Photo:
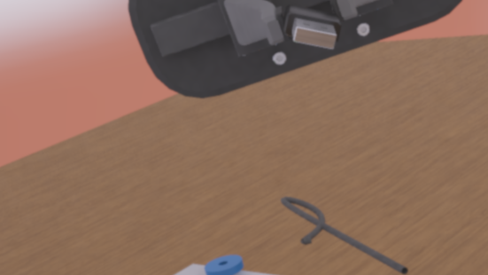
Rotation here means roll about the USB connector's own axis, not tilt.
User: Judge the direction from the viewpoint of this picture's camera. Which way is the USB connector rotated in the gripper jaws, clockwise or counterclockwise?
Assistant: Clockwise

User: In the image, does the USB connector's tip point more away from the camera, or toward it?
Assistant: Toward

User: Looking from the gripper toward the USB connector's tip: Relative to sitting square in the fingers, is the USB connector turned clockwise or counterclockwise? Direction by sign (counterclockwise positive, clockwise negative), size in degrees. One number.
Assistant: +31
